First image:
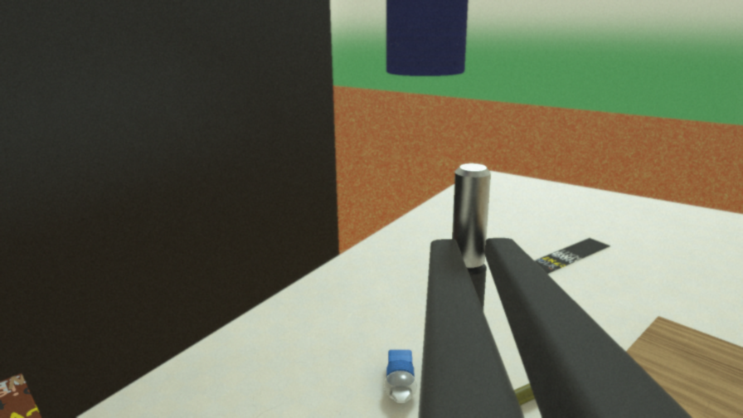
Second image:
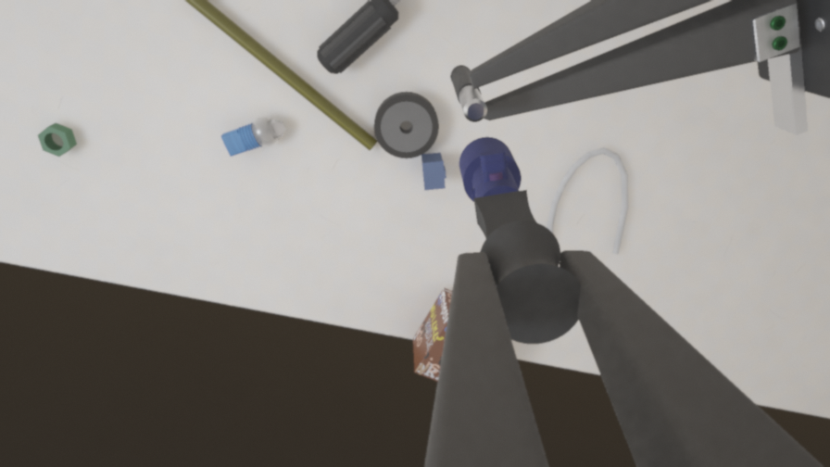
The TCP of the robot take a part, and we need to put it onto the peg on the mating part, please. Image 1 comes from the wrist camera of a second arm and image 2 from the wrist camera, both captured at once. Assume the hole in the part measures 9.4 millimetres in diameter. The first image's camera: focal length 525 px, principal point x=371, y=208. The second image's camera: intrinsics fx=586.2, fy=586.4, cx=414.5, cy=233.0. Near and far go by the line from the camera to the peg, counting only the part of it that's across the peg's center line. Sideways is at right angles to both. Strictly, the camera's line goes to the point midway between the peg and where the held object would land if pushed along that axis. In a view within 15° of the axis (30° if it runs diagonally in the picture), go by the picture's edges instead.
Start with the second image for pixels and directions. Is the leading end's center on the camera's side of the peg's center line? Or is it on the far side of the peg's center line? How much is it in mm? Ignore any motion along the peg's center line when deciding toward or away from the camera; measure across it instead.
Far side, 12.4 mm
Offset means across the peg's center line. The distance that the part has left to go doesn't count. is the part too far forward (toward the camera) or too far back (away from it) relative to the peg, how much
too far back, 12.4 mm
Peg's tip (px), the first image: x=473, y=167
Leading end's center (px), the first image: x=425, y=72
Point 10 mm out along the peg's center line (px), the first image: x=475, y=128
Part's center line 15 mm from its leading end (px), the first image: x=426, y=6
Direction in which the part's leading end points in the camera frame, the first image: [0.01, 0.94, 0.34]
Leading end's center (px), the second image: x=485, y=162
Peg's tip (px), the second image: x=475, y=111
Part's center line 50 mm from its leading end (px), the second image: x=506, y=219
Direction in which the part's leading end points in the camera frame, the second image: [-0.01, -0.43, 0.90]
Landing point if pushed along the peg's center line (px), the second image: x=478, y=143
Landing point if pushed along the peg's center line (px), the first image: x=423, y=165
